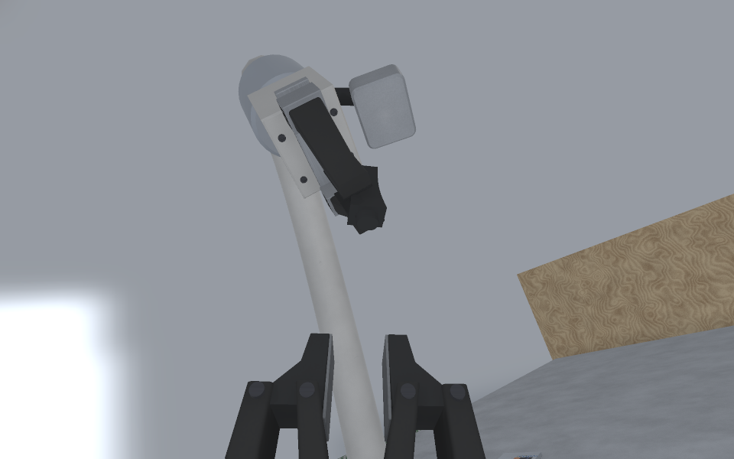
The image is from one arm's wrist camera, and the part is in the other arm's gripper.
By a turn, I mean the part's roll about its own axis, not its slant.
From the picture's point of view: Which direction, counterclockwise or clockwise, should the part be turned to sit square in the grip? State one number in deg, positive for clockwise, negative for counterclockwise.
-27
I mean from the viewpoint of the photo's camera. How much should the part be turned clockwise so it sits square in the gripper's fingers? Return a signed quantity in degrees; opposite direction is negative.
-27
